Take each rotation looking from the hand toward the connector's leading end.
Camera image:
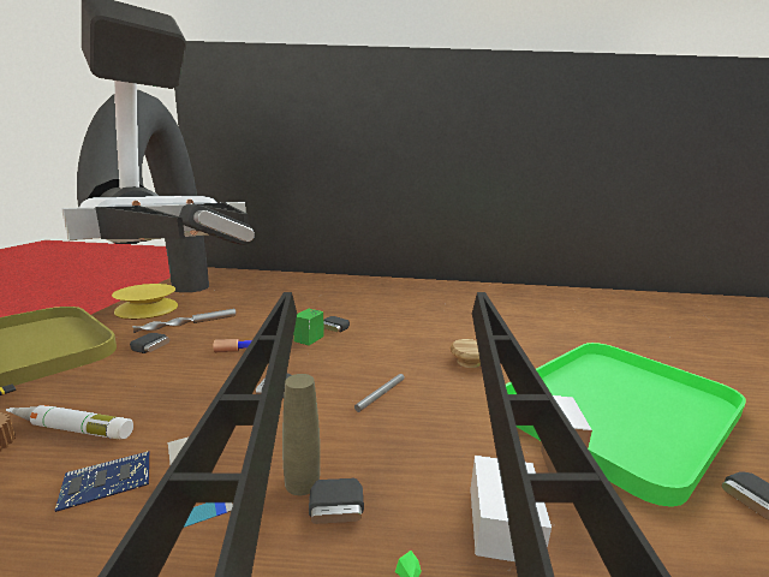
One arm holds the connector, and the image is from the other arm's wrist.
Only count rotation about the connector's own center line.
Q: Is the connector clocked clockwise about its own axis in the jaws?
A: no
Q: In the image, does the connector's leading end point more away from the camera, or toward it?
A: toward
